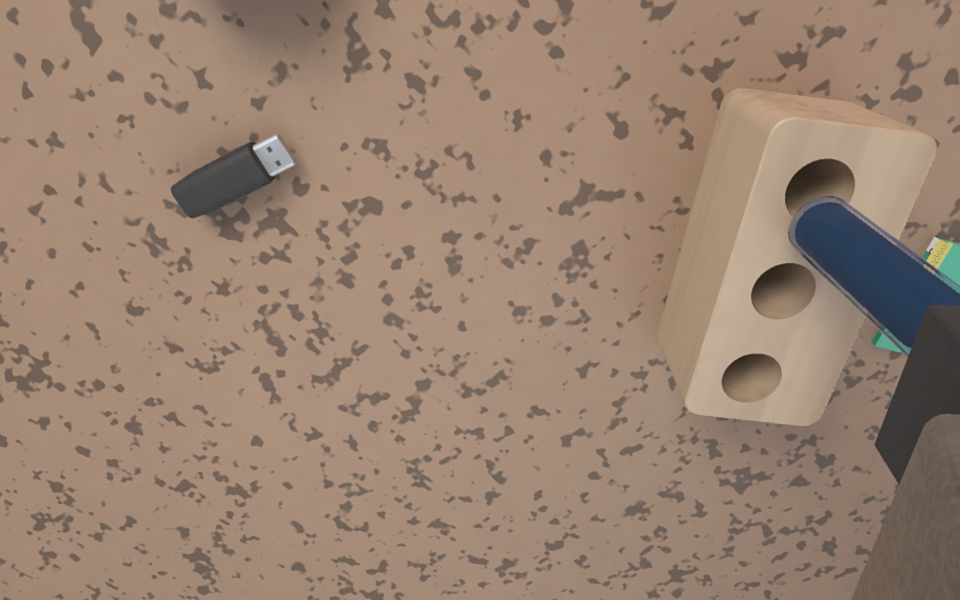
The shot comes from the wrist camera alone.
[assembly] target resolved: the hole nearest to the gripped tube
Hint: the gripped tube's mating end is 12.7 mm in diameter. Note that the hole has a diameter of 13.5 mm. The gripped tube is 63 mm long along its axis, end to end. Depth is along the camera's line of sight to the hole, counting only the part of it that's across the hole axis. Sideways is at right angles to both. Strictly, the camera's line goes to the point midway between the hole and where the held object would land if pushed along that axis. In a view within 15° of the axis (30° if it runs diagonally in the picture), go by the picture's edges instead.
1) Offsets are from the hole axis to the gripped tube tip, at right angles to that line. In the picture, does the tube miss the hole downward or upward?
It misses downward in the picture.

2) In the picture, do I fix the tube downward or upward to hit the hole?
Fix it upward in the picture.

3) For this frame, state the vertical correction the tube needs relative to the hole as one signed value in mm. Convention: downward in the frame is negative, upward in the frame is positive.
+4.8 mm

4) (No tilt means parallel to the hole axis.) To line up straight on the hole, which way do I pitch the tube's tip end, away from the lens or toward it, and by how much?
Away from the lens, 7°

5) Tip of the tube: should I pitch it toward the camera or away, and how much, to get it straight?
Away, 7°
